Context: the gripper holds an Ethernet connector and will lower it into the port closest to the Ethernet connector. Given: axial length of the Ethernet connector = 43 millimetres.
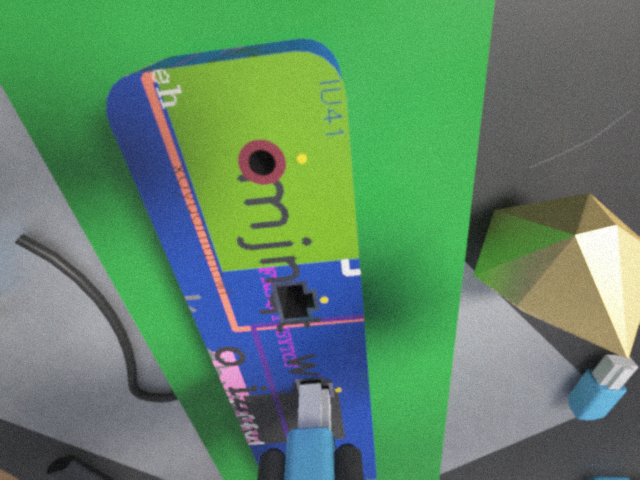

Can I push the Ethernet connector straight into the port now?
Yes. It's lined up and straight, so push it straight in.
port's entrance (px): [312, 391]
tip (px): [312, 394]
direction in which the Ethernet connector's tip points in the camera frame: [0.00, -0.56, 0.83]
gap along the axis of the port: 1 mm
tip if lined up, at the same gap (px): [312, 394]
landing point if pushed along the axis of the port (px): [312, 390]
